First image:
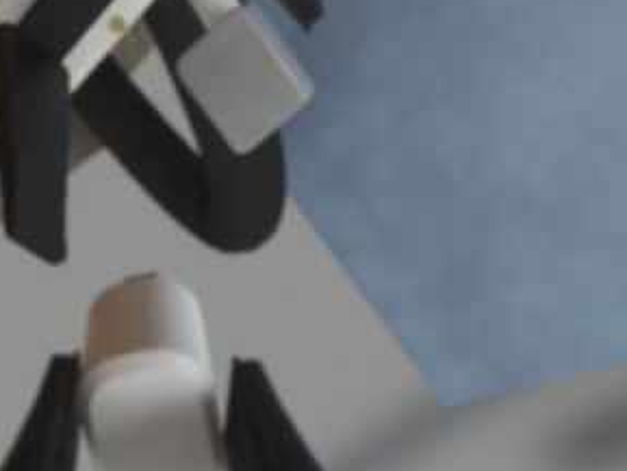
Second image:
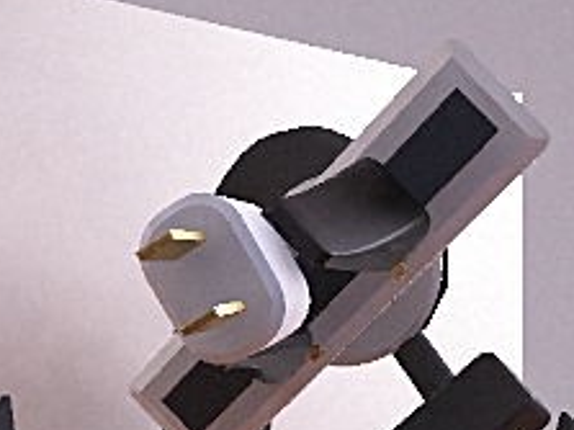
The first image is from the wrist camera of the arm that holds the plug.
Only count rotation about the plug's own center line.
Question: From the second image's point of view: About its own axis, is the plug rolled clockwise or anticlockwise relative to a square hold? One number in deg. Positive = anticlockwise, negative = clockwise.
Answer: -15

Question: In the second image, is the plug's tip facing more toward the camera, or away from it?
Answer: Toward
